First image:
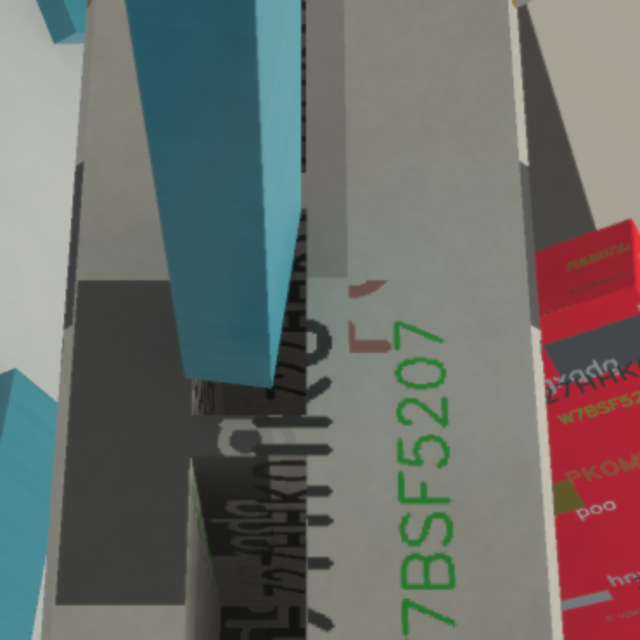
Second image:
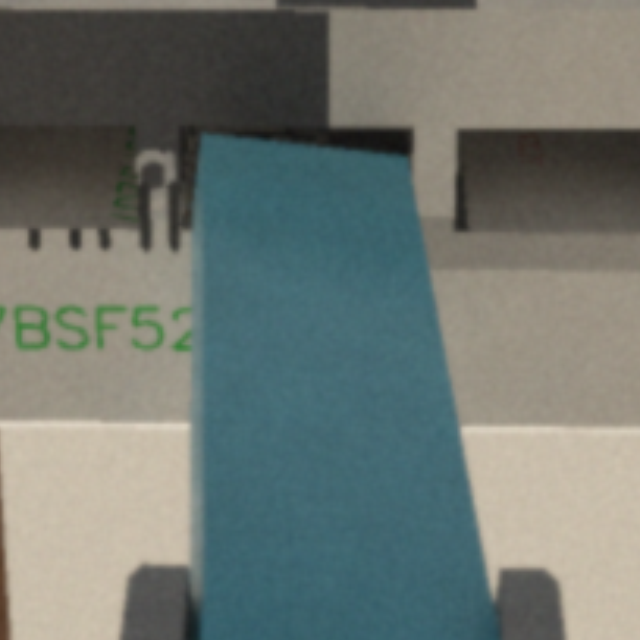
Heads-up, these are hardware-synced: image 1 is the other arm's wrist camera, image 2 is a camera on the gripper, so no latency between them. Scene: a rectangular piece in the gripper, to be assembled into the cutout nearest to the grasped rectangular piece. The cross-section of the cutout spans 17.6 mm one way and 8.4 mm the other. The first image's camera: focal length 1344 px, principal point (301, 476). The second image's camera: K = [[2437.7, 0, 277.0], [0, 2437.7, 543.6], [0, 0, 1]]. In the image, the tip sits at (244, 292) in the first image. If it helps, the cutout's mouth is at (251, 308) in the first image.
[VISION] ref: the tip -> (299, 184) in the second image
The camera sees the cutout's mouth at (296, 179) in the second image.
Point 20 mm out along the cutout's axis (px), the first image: (239, 151)
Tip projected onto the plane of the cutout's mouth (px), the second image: (300, 174)
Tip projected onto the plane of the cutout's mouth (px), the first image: (245, 304)

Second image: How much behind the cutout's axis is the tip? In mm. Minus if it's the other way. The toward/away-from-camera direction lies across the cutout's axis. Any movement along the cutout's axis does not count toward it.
0

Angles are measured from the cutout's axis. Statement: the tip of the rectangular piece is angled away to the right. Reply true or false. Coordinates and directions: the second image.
false

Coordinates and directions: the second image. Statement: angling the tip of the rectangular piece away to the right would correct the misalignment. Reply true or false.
true
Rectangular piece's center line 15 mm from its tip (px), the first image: (235, 164)

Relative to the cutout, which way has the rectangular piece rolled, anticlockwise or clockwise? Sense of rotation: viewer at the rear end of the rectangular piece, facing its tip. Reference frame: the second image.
Clockwise

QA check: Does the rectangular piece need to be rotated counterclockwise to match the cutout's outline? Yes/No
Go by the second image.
Yes
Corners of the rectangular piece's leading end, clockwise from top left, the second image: (201, 133), (407, 157), (394, 234), (192, 211)
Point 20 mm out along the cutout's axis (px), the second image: (289, 290)
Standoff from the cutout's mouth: 2 mm

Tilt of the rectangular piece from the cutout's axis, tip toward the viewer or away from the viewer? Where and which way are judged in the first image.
Toward

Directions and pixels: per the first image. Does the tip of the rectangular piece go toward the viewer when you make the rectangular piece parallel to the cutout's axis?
No

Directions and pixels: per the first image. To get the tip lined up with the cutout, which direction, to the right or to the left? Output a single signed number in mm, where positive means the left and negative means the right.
0
